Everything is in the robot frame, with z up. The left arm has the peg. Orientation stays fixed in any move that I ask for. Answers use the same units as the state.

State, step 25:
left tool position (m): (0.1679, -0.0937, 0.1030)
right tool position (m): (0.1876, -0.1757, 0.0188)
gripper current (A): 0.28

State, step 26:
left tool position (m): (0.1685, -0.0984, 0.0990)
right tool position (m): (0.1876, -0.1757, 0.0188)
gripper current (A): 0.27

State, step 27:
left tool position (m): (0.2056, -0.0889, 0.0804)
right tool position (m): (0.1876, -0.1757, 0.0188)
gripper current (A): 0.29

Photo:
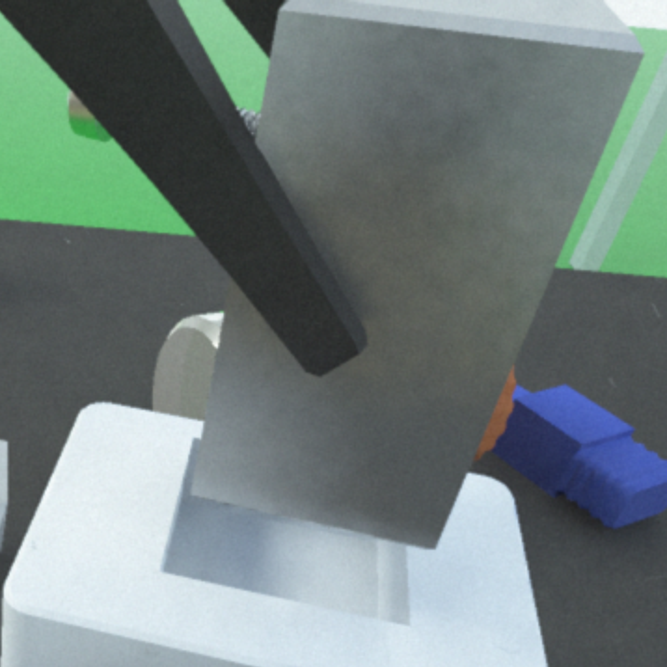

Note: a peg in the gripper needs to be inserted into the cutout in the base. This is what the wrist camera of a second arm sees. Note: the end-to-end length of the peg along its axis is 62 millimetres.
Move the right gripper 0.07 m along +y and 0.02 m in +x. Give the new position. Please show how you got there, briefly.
Now at (0.1876, -0.1757, 0.0188)
Move by (0.0200, 0.0700, 0.0000)
x: 0.1876 + 0.0200 = 0.2076
y: -0.1757 + 0.0700 = -0.1057
z: 0.0188 + 0.0000 = 0.0188
Answer: (0.2076, -0.1057, 0.0188)
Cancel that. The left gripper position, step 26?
(0.1685, -0.0984, 0.0990)
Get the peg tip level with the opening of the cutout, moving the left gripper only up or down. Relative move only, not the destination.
(0.0000, 0.0000, -0.0107)
